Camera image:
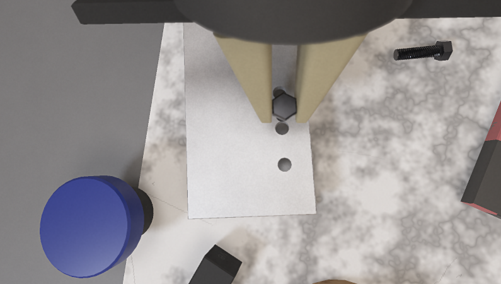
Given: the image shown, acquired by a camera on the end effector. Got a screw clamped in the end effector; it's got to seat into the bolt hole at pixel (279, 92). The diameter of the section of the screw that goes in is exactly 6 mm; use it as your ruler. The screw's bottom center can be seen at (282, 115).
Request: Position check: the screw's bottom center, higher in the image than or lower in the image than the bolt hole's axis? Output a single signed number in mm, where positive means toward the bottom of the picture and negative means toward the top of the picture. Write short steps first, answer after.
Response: Bottom at (282, 115), bolt hole at (279, 92)
Gap along the axis ≈ 1.7 mm
Pushed straight in, it lands at (282, 116)
Its miss has a component of 23.5 px toward the bottom of the picture
Scale that way ≈ 2.06 px/mm
Offset = 23.5 / 2.06 = 11.4 mm
So: +11.4

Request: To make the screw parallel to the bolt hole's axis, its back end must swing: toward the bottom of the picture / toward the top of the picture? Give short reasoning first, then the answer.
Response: Bottom at (282, 115)
20 mm back along its center line: (283, 108)
If it were straight, that would be at (280, 106)
The difference has a component of 2.1 px toward the bottom of the picture
At about 2.49 px/mm, that's 2.1 / 2.49 = 0.8 mm
Its back end leans asin(0.8 / 20) = 2° that way, so its bottom points toward the top of the picture
So: up

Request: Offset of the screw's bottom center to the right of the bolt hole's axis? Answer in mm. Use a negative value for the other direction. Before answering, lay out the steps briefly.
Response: Bottom at (282, 115), bolt hole at (279, 92)
Gap along the axis ≈ 1.7 mm
Pushed straight in, it lands at (282, 116)
Its miss has a component of 2.3 px to the right
Scale that way ≈ 2.1 px/mm
Offset = 2.3 / 2.1 = 1.1 mm
So: +1.1
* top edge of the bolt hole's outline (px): (279, 86)
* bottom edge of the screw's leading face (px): (282, 121)
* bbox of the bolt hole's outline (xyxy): [272, 86, 286, 99]
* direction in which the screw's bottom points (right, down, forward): [0.05, 0.08, 1.00]
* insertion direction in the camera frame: [0.11, 0.12, 0.99]
